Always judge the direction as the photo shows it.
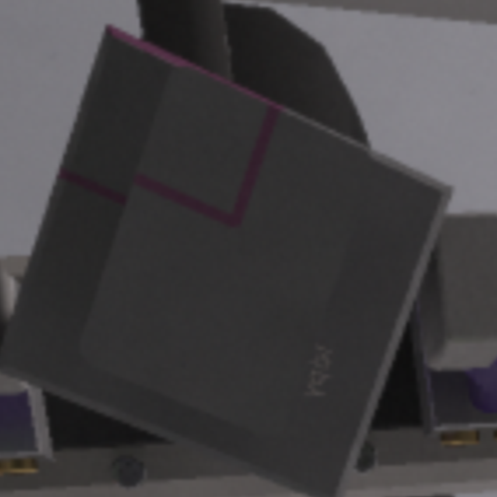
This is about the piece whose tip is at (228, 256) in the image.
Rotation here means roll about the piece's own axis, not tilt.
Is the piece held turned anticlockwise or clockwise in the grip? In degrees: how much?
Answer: clockwise, 27°
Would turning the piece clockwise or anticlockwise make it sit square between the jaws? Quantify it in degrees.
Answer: anticlockwise, 27°
